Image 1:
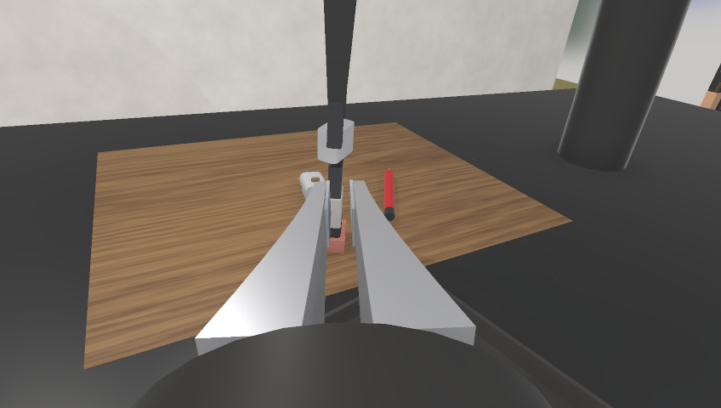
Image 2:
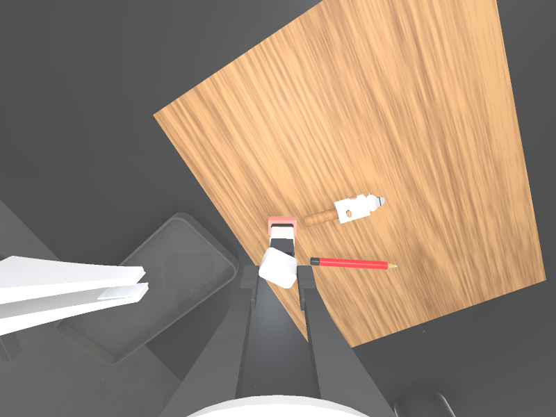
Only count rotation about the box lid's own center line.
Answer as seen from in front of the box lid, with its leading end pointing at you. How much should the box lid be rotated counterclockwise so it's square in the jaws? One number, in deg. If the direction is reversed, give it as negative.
-25.8
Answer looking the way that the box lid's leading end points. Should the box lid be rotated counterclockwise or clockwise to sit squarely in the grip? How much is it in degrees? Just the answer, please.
counterclockwise, 25.8°
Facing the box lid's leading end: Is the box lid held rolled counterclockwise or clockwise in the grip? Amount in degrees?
counterclockwise, 25.8°
